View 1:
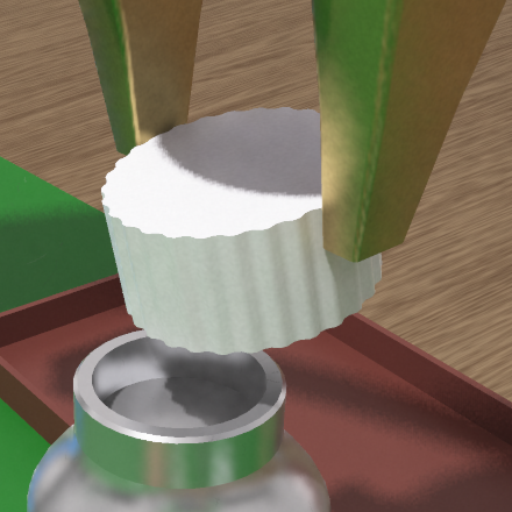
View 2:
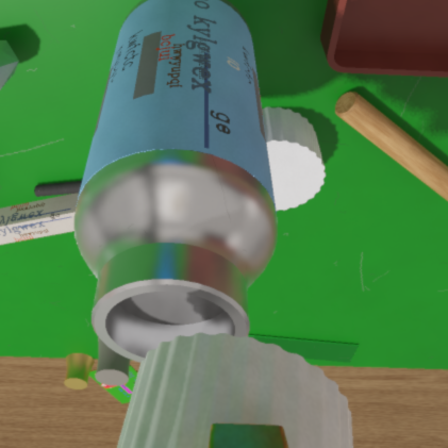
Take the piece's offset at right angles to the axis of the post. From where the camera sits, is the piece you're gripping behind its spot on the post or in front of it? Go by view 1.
Behind
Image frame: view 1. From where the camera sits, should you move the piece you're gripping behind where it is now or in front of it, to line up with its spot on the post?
In front
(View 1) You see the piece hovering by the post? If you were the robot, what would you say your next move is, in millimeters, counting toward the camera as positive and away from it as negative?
+9.6 mm
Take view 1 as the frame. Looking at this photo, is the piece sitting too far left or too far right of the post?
It's sitting too far right.
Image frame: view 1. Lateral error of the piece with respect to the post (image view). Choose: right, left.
Right
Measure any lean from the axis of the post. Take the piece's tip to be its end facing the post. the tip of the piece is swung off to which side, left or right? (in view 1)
right
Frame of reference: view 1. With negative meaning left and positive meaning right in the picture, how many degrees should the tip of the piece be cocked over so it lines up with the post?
-10.3°
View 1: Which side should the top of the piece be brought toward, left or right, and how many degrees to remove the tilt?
Right, 10.3°
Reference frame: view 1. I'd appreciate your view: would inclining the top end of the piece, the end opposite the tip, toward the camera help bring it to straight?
No
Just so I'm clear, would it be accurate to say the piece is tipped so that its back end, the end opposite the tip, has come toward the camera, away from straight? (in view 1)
Yes
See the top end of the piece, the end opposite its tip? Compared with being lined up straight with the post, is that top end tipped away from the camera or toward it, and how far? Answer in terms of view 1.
Toward the camera, 3.5 degrees.
